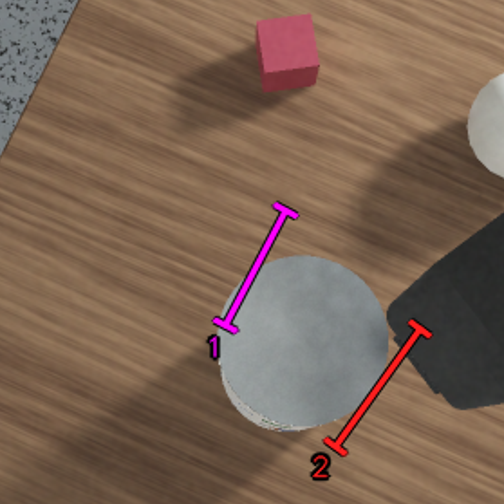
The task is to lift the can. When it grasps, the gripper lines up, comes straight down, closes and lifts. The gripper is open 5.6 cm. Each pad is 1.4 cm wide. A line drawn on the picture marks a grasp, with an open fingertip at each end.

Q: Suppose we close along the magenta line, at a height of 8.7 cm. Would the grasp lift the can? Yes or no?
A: No
